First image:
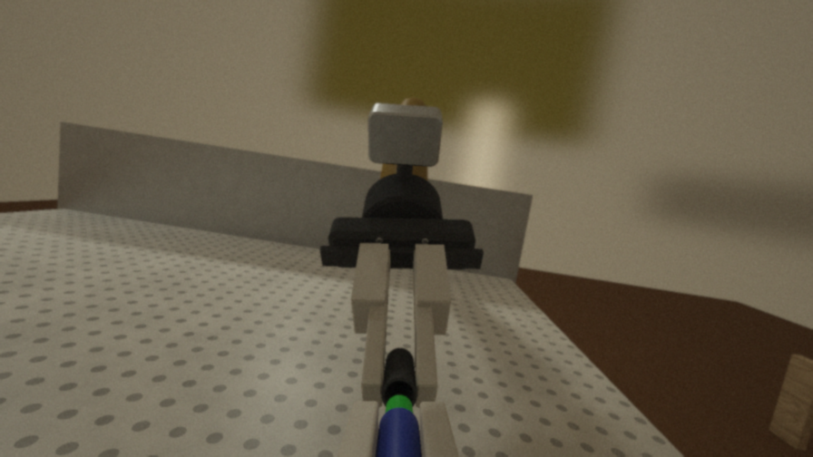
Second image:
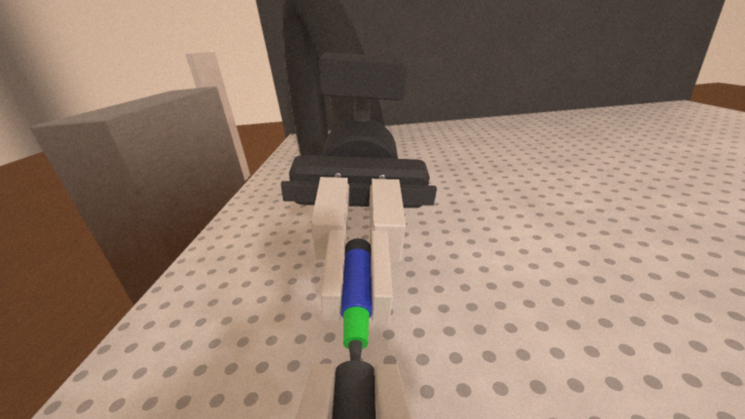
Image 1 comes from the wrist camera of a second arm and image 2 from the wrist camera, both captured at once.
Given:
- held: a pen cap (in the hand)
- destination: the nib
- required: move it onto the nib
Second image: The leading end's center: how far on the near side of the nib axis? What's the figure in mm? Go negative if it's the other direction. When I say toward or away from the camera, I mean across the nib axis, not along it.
0.4
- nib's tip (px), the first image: (399, 398)
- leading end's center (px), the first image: (399, 395)
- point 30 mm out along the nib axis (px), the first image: (399, 375)
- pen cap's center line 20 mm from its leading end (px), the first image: (399, 378)
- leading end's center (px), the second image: (355, 370)
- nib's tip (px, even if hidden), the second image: (355, 366)
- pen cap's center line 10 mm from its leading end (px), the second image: (354, 393)
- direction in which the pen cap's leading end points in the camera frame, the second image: [-0.02, -0.59, 0.81]
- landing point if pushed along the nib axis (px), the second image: (355, 365)
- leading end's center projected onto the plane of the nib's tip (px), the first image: (399, 397)
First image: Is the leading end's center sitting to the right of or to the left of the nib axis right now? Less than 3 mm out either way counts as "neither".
neither
